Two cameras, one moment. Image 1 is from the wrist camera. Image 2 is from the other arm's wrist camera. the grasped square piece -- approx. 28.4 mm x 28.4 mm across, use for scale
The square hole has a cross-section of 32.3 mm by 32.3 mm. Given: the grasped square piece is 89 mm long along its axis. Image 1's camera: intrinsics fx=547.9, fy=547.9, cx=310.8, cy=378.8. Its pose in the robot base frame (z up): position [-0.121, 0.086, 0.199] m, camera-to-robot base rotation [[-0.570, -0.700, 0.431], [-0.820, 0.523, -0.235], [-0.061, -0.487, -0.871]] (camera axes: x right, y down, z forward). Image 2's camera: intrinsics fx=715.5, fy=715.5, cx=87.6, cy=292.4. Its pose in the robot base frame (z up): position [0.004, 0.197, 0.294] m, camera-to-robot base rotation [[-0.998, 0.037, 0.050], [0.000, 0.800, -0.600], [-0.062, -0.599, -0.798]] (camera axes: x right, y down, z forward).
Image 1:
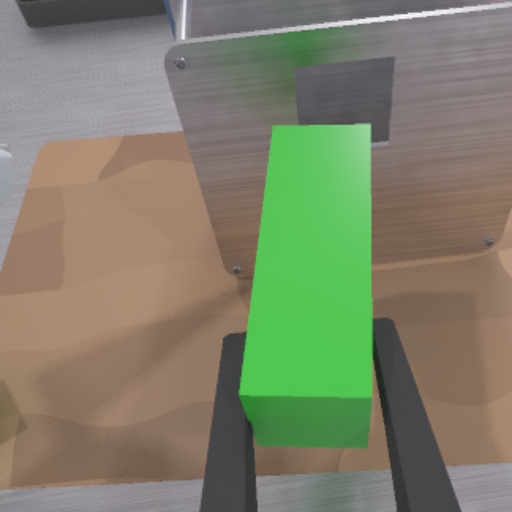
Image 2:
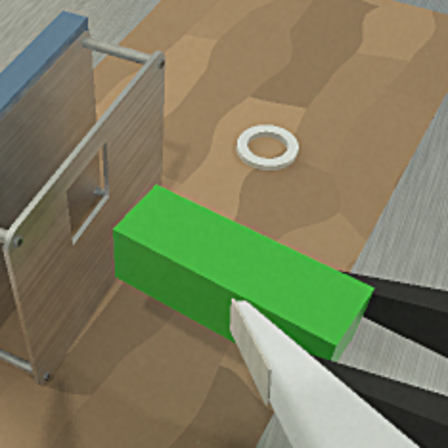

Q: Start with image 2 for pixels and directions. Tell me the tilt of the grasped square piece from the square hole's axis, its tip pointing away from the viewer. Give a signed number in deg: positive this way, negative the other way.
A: 5

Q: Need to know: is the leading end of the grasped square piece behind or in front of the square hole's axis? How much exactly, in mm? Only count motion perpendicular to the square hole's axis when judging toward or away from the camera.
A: in front, 6.5 mm

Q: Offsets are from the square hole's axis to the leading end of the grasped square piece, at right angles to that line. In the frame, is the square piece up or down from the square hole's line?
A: It's down from the line in the frame.

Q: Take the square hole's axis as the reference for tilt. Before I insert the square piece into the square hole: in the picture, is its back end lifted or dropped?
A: Dropped

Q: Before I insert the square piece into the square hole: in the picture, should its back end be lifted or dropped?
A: Lifted
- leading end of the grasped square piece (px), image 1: (323, 165)
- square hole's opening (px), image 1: (344, 109)
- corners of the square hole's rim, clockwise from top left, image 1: (293, 67), (395, 56), (389, 145), (301, 154)
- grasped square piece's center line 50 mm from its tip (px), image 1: (316, 292)
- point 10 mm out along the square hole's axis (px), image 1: (348, 128)
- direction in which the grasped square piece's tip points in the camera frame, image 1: [0.05, -0.87, 0.49]
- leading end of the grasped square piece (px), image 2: (135, 231)
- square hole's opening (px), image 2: (89, 194)
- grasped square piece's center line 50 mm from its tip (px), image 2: (246, 288)
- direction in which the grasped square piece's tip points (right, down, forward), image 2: [-0.79, -0.46, 0.41]
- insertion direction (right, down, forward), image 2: [-0.87, -0.36, 0.34]
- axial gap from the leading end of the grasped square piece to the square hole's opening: 26.7 mm
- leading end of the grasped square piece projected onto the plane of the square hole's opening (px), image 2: (77, 209)
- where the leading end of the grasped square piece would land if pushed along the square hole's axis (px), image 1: (315, 112)
